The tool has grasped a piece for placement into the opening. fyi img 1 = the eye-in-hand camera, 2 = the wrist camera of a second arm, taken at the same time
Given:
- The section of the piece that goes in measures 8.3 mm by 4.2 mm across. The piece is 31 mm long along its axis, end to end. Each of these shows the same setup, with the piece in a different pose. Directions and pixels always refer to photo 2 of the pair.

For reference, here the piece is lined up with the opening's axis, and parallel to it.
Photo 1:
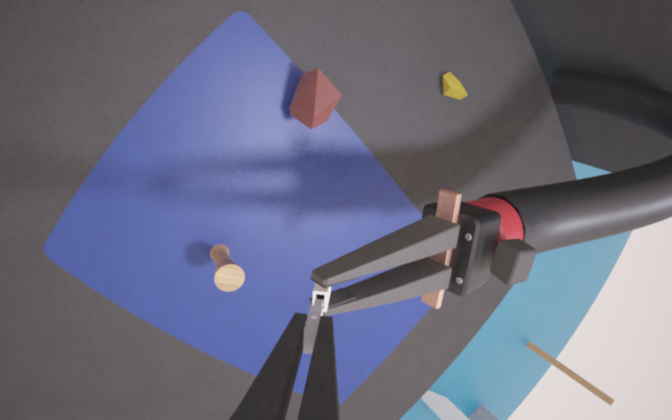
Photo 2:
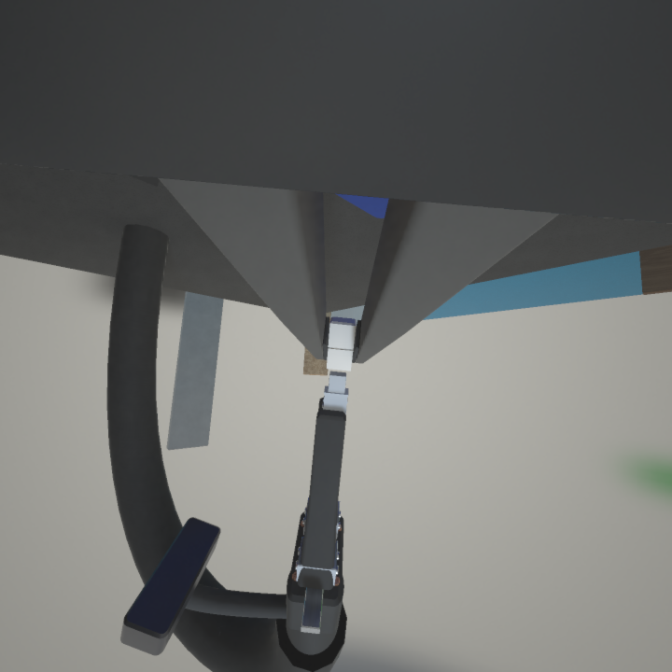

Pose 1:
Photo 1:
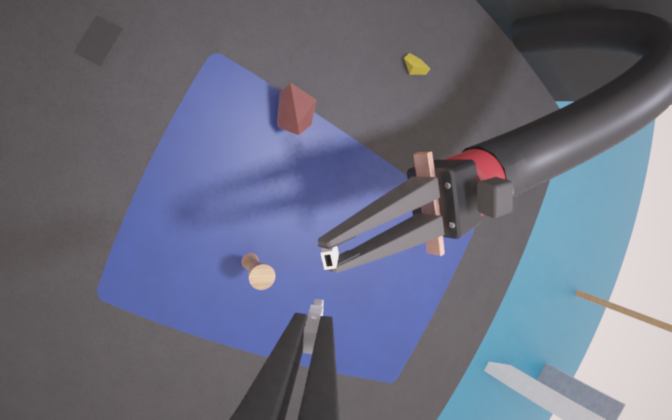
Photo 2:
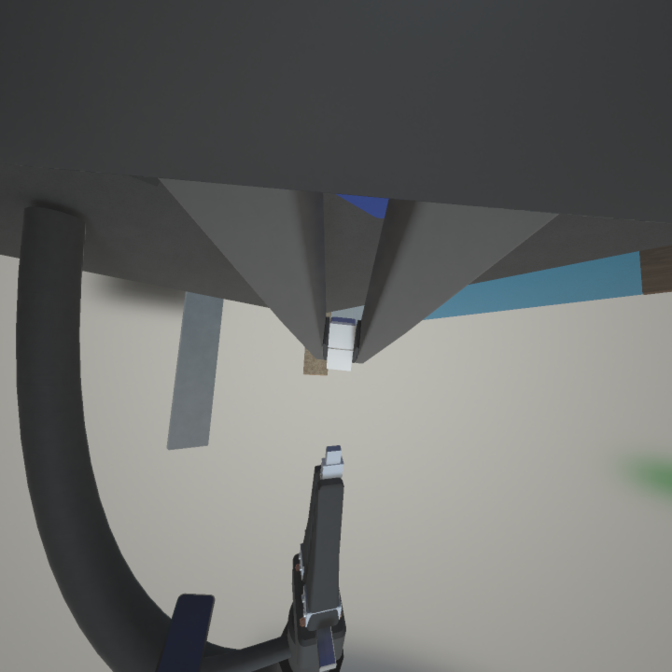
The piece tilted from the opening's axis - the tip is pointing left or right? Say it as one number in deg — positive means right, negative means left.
0
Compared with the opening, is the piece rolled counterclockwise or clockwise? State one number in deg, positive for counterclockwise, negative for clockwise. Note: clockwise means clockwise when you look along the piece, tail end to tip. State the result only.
-15
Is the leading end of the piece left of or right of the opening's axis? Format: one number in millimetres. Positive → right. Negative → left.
1.8
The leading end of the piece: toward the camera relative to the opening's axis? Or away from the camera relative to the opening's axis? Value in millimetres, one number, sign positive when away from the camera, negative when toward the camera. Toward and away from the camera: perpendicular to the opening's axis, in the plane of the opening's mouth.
0.0
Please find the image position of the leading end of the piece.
[333, 448]
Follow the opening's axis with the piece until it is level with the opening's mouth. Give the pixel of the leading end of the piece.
[342, 366]
